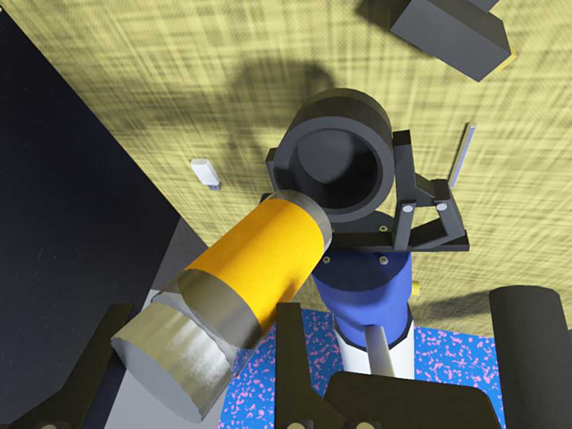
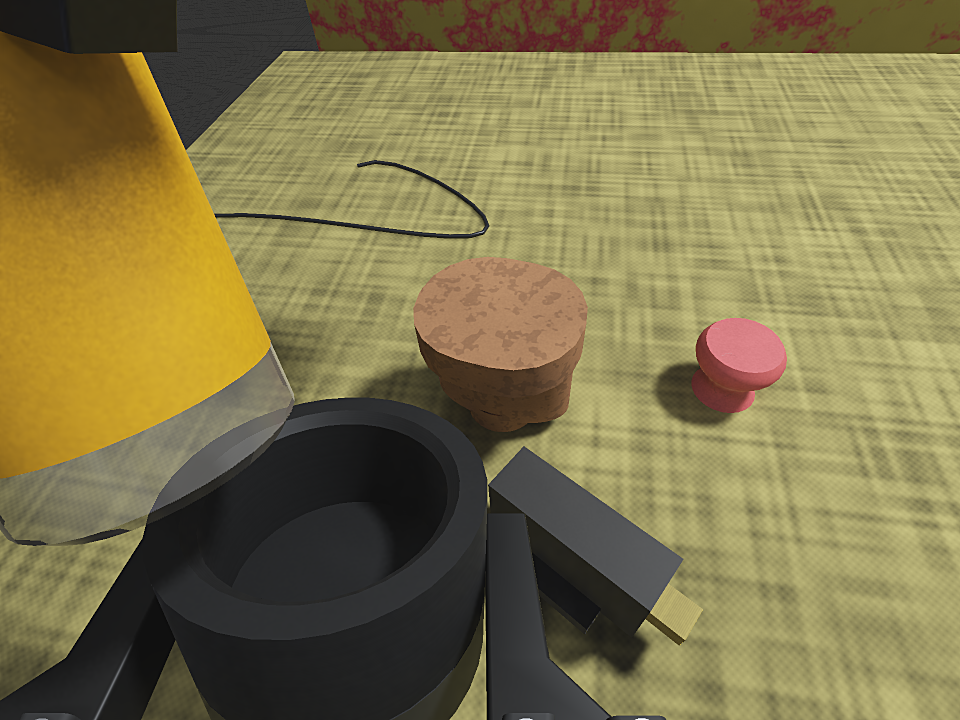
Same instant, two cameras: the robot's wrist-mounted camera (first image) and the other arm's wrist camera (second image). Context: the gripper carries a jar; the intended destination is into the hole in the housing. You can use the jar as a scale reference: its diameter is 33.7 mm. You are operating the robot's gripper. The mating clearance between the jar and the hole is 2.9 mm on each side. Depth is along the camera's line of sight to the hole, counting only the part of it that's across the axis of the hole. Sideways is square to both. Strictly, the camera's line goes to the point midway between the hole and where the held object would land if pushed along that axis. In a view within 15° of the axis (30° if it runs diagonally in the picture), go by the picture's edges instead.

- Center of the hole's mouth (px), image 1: (331, 175)
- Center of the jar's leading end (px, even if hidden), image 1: (298, 222)
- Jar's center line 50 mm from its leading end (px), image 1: (225, 302)
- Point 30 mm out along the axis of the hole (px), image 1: (321, 217)
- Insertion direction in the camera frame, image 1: [0.23, -0.60, 0.76]
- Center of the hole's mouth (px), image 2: (327, 486)
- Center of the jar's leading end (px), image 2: (171, 460)
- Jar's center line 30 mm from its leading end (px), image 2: (37, 230)
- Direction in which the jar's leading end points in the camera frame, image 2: [0.25, 0.89, 0.38]
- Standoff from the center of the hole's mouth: 16 mm
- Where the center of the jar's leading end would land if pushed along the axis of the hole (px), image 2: (201, 546)
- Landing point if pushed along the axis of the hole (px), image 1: (304, 201)

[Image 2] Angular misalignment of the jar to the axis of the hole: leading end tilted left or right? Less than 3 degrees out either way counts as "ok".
Right

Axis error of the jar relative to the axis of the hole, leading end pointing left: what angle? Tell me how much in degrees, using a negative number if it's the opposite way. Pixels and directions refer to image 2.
-11

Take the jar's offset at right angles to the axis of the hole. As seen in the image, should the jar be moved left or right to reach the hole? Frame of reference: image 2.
Right

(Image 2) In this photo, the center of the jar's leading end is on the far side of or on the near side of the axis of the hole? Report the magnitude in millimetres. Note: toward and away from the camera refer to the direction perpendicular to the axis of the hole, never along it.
Near side, 4 mm

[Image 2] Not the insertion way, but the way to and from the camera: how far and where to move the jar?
4 mm farther from the camera

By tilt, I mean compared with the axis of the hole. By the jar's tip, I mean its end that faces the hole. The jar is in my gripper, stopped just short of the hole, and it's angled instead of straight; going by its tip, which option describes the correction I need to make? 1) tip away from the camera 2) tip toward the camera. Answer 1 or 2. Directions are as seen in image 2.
1

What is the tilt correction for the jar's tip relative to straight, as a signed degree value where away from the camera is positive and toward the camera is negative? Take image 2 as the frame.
+13°
